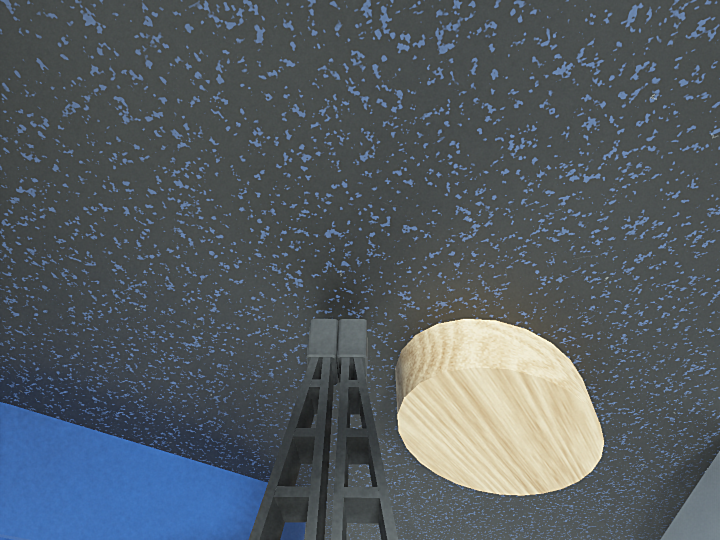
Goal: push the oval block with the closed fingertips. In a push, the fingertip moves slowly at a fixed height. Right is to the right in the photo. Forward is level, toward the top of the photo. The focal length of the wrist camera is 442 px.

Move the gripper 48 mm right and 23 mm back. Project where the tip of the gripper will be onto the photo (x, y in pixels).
(473, 374)

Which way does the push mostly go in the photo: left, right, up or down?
right

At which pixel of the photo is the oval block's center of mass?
(498, 422)

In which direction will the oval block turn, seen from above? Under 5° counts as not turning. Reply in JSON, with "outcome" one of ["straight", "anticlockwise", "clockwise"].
{"outcome": "clockwise"}

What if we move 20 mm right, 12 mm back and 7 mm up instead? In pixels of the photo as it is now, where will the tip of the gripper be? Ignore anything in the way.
(400, 372)

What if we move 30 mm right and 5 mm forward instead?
(434, 325)

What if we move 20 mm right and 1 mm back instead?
(401, 335)
